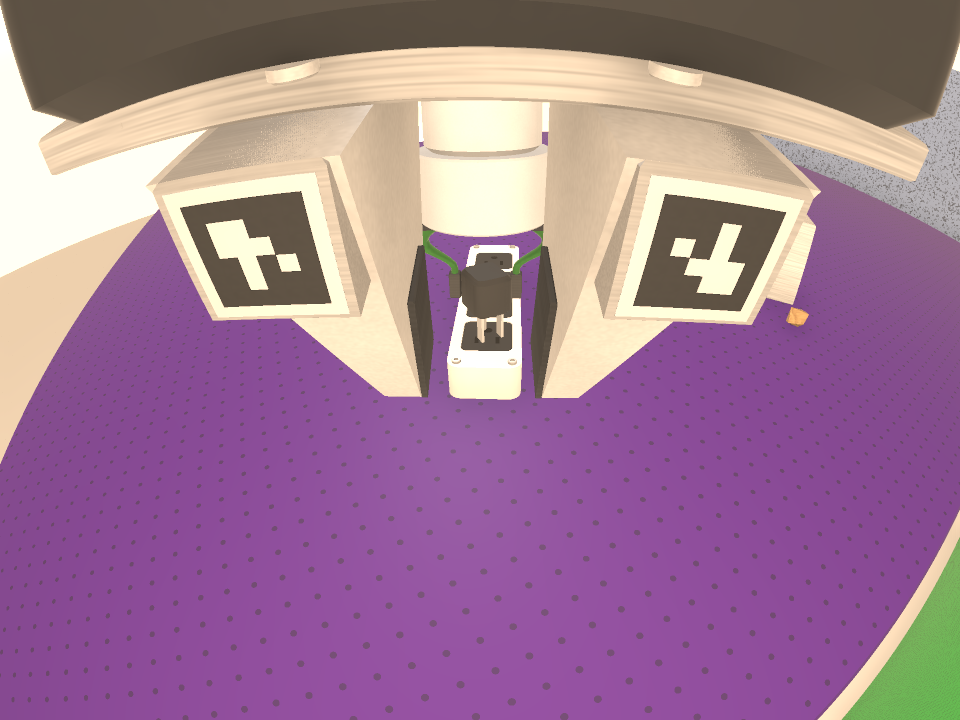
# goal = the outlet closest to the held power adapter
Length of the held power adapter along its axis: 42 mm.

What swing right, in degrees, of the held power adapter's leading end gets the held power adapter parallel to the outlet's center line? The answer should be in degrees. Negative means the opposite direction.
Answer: 0

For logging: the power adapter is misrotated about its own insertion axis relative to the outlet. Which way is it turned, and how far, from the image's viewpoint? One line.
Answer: counterclockwise 29 degrees

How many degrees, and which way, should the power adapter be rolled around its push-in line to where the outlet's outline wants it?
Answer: 29° clockwise.
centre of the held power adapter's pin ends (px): [486, 333]
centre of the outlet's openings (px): [487, 335]
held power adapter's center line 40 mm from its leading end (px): [485, 274]
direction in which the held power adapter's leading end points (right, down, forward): [0.02, 0.80, 0.60]
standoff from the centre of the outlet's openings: 2.4 mm
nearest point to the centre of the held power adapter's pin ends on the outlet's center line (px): [487, 332]
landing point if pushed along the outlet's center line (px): [486, 336]
